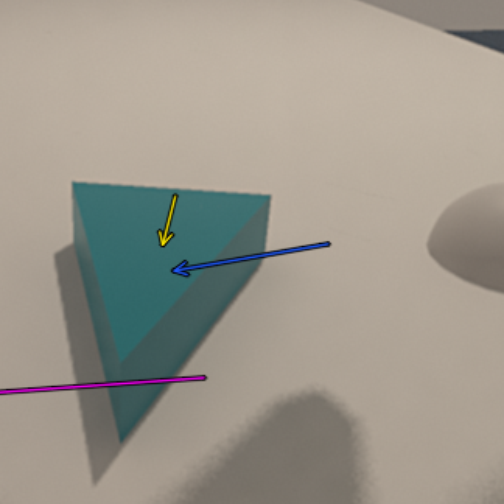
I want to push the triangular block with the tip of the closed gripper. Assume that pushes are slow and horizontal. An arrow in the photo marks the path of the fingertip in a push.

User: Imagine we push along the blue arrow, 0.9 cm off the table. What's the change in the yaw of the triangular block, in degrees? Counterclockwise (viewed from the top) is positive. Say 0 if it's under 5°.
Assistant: 26
